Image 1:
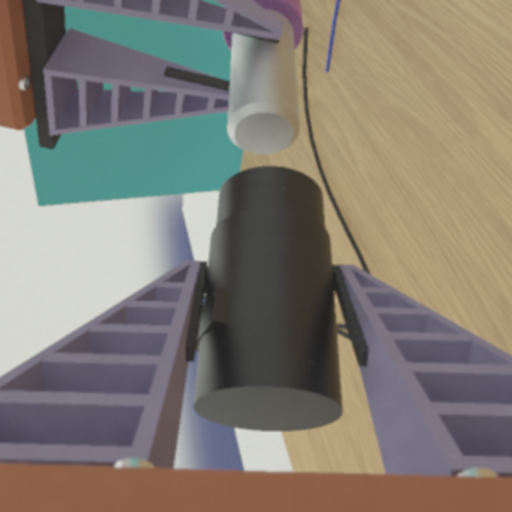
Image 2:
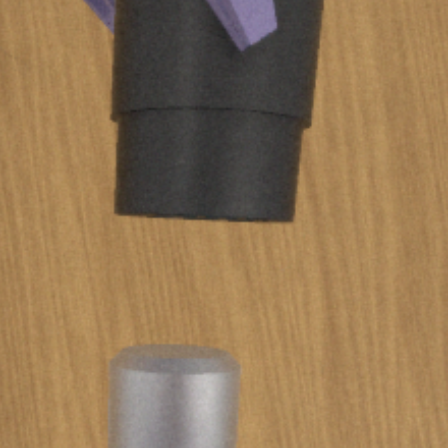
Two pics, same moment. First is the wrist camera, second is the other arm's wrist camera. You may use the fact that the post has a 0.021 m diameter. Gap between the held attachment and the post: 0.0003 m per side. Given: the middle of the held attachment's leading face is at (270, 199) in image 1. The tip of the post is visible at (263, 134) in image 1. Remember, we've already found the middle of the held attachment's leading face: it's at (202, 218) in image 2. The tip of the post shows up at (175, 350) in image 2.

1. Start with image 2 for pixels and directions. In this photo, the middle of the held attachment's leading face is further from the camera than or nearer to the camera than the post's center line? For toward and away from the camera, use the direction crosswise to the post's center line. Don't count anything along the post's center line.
Further
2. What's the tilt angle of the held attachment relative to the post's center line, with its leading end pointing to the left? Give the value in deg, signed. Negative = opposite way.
1
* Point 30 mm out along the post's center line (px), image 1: (264, 218)
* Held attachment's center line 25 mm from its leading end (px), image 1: (269, 282)
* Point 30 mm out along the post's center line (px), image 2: (183, 152)
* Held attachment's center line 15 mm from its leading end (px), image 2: (210, 116)
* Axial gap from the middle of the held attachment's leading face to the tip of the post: 2.05 cm
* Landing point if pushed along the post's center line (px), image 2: (196, 349)
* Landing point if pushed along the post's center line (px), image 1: (269, 144)
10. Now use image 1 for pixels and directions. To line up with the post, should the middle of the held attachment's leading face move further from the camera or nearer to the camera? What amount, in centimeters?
0.41 cm nearer
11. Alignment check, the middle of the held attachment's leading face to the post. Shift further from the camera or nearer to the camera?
Nearer
